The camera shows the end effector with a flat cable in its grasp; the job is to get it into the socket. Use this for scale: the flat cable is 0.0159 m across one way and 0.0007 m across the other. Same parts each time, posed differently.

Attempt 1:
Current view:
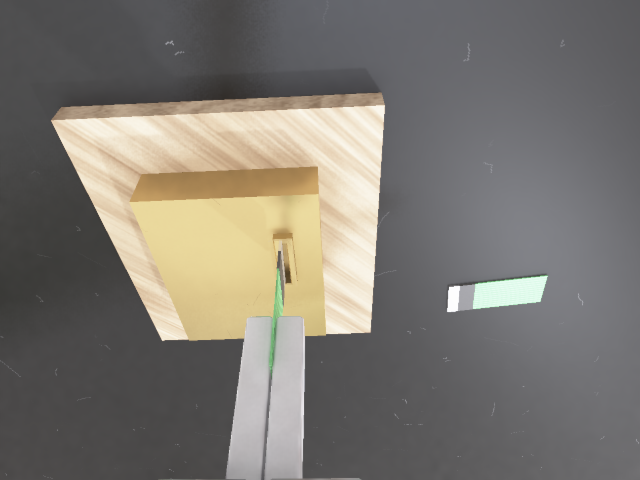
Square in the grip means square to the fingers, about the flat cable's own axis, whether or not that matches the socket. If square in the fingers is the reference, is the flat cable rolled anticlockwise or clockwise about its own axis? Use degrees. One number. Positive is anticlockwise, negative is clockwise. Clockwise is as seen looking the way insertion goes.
0
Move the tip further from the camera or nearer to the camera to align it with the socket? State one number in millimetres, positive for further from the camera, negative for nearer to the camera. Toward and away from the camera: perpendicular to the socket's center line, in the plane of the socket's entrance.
+5.6
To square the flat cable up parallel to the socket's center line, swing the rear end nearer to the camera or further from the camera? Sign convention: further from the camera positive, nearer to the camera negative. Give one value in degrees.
0
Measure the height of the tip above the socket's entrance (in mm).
3.6 mm

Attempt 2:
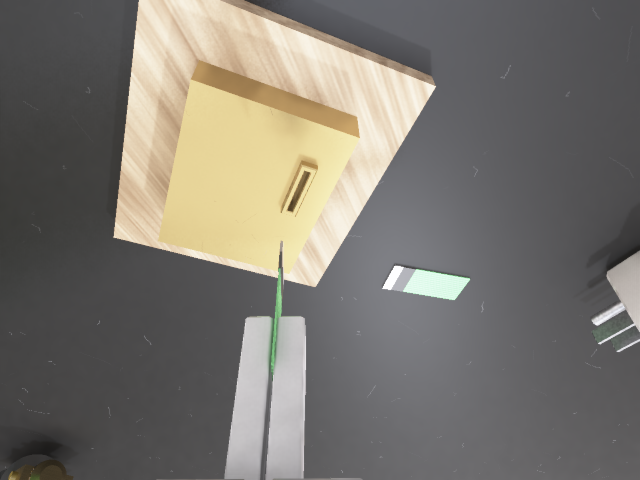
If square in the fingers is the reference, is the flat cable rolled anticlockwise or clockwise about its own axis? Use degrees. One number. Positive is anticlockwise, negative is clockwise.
-3
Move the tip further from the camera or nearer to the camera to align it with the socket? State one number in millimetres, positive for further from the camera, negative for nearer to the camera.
-2.8
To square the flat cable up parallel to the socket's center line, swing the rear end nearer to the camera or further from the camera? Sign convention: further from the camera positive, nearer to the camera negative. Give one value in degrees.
+1
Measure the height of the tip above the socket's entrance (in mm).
27.0 mm

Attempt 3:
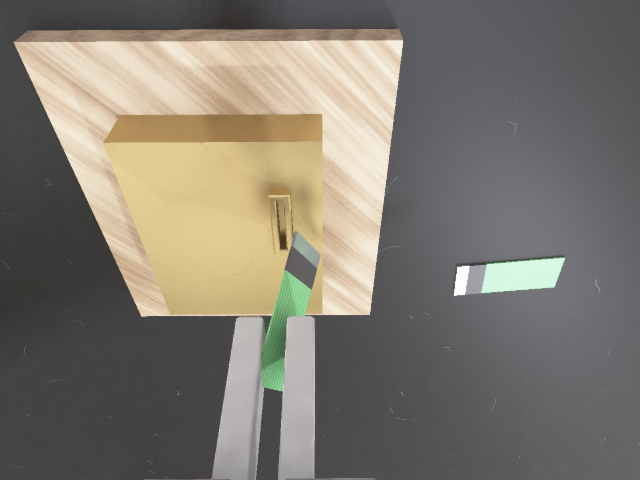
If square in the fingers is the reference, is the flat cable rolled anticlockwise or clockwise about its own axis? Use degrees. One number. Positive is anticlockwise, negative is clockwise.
+21
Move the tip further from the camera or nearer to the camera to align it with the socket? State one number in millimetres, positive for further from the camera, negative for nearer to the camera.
-2.4
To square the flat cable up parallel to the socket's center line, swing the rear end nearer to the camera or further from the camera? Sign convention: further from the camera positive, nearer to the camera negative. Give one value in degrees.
-28
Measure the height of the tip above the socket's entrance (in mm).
3.0 mm

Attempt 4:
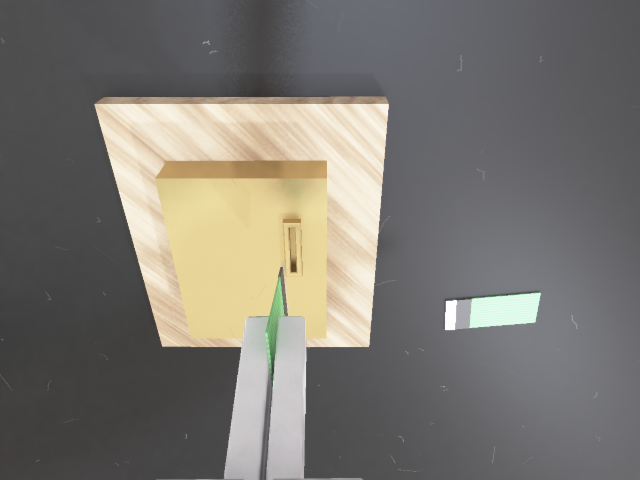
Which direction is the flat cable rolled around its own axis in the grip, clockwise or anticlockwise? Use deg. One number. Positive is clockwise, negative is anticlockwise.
-4
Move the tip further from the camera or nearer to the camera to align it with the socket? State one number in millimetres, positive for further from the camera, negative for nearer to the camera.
-2.7
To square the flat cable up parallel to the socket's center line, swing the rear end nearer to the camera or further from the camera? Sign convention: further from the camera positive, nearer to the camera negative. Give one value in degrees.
+13
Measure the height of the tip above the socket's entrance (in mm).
13.7 mm

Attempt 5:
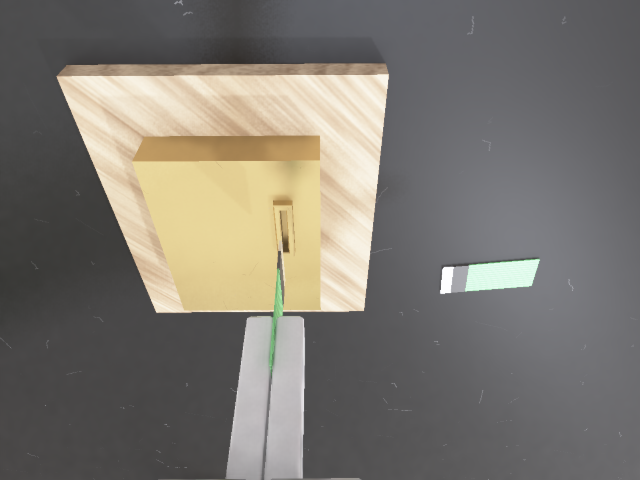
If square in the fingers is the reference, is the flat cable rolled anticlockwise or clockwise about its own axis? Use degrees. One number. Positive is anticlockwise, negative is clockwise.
0
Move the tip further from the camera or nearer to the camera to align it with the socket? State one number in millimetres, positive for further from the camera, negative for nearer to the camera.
0.0
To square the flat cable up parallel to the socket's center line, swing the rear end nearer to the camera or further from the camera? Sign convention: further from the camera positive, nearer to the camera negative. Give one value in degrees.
0
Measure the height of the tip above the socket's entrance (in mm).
11.0 mm
